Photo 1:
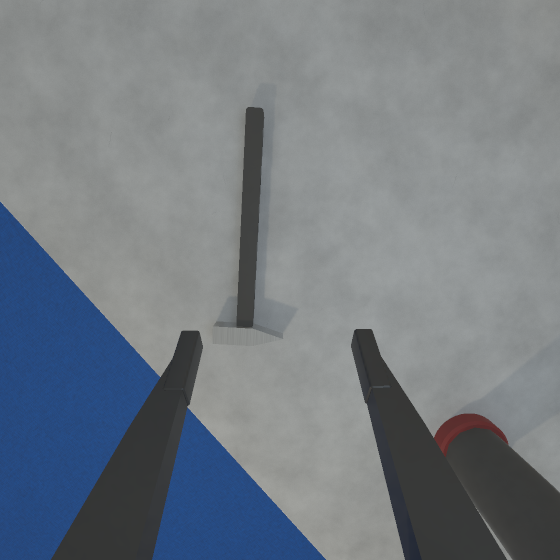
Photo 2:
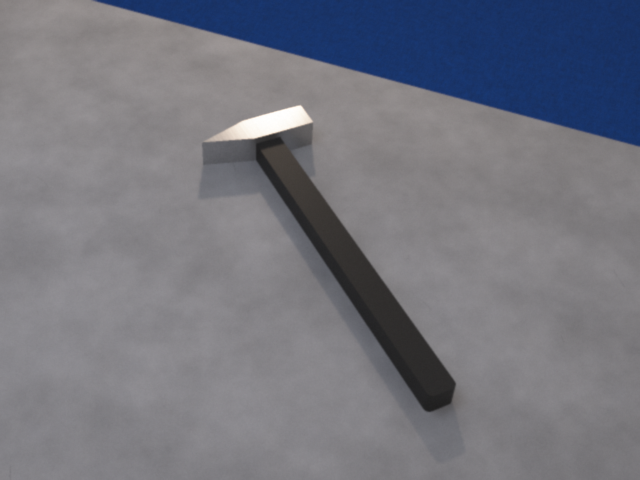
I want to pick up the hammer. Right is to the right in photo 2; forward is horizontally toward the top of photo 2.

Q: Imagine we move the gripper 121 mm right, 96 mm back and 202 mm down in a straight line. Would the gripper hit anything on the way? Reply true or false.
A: false
